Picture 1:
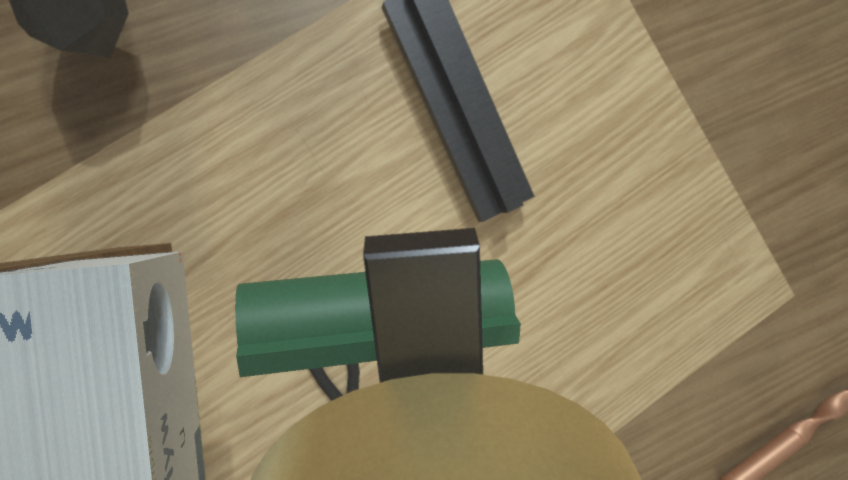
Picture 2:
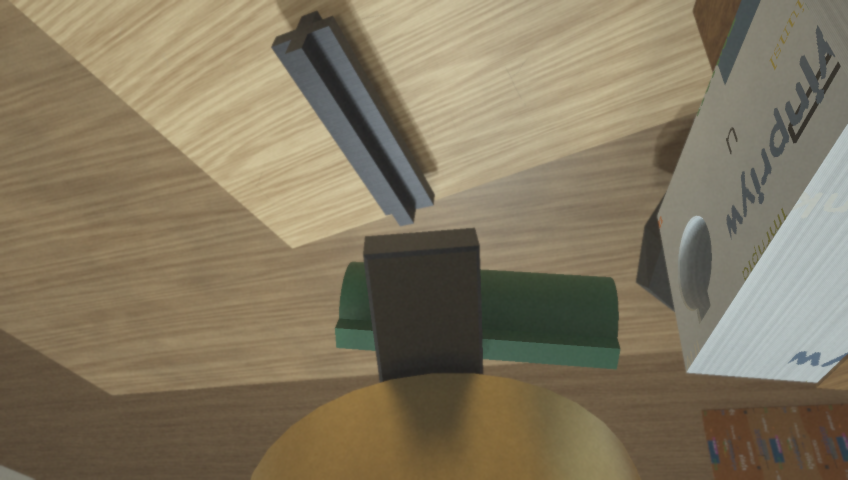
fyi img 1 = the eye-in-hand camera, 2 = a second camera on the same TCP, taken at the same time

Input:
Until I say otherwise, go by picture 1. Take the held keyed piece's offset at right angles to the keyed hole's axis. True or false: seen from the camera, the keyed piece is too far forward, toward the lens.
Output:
True
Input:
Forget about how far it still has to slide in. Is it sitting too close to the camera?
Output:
Yes
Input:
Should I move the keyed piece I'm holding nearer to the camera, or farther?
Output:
I should move it farther.
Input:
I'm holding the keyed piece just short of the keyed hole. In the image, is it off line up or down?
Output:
down
